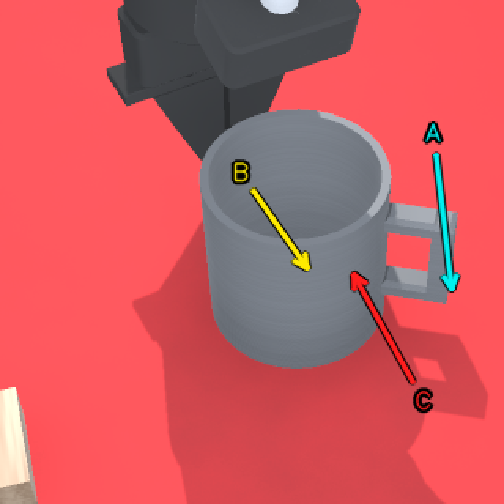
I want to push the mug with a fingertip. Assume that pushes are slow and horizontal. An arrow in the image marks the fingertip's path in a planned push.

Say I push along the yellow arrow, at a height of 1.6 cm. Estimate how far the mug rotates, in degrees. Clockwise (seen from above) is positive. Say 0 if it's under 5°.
0

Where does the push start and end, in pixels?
From [253, 190] to [307, 267]
